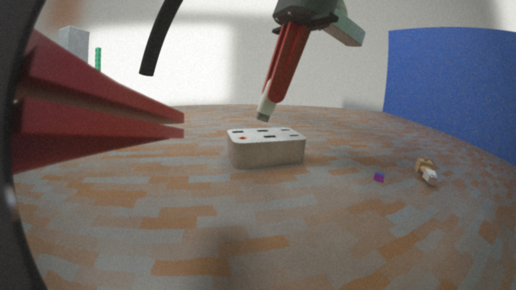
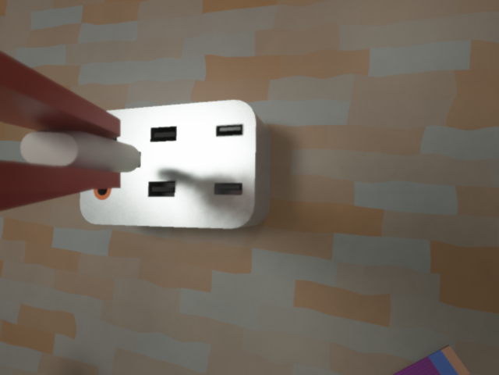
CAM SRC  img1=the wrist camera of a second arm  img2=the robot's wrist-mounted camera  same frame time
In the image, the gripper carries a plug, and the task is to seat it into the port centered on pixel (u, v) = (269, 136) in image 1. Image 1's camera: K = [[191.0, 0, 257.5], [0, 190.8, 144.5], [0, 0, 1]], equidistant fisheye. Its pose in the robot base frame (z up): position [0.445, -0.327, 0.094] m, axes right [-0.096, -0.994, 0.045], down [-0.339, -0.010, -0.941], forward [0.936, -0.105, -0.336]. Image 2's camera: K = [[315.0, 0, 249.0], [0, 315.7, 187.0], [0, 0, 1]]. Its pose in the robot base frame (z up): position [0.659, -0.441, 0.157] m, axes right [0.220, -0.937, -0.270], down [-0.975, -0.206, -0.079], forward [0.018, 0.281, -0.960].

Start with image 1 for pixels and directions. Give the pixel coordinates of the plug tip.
[261, 120]
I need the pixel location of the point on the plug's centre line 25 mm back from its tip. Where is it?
[269, 100]
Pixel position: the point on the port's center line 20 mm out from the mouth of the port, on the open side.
[271, 119]
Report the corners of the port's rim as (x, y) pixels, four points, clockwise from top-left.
[263, 136], [274, 135], [276, 137], [265, 137]
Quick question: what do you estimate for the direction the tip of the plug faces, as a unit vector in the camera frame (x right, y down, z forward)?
[-0.35, 0.87, 0.34]
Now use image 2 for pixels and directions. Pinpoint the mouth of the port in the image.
[161, 189]
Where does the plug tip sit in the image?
[124, 158]
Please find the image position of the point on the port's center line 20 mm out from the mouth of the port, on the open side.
[134, 185]
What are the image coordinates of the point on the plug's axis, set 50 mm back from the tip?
[49, 148]
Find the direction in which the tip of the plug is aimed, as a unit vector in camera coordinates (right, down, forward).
[-0.01, -0.04, 1.00]
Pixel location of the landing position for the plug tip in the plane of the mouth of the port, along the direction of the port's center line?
[148, 165]
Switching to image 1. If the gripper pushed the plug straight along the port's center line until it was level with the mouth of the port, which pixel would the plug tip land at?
[260, 134]
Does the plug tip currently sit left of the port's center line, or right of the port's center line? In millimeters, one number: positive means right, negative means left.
-10.7
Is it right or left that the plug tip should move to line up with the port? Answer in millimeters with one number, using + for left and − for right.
-10.7
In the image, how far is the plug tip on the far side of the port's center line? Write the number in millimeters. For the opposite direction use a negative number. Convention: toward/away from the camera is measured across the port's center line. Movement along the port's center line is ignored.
8.0
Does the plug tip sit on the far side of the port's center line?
Yes
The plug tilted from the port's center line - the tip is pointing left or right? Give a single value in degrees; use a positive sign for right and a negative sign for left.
-18
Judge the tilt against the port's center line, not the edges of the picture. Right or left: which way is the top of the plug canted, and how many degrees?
Right, 18 degrees
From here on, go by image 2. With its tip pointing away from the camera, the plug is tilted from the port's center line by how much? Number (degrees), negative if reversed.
18
